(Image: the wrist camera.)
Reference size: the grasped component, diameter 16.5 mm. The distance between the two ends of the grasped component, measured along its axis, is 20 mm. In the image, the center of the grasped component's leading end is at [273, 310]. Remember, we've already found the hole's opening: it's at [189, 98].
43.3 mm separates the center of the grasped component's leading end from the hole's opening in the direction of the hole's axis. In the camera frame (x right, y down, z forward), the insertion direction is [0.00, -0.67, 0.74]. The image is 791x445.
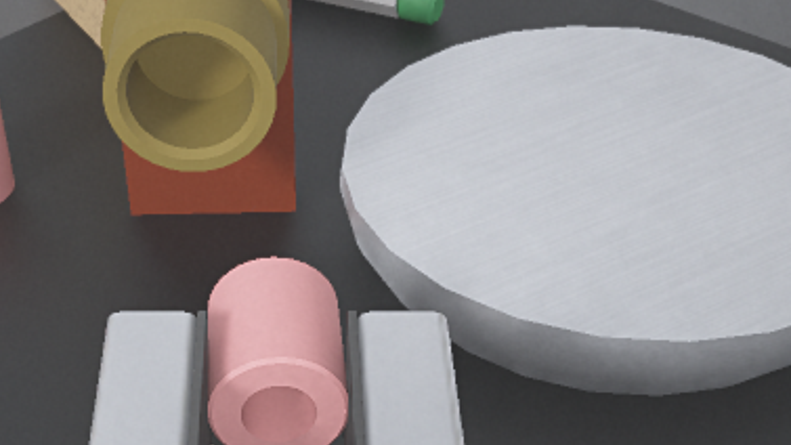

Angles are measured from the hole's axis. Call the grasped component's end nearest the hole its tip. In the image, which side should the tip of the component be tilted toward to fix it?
Right
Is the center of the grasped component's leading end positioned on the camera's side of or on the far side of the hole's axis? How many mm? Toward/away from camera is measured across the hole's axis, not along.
4.2 mm to the far side
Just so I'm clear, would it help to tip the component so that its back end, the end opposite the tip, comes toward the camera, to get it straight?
No
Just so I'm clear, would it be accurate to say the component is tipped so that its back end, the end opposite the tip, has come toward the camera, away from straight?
Yes
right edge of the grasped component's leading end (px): [337, 312]
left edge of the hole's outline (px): [125, 94]
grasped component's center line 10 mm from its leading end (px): [275, 361]
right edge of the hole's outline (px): [253, 102]
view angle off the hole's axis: 31°
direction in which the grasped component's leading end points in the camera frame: [-0.04, -0.65, 0.76]
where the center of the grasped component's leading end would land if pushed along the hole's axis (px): [274, 128]
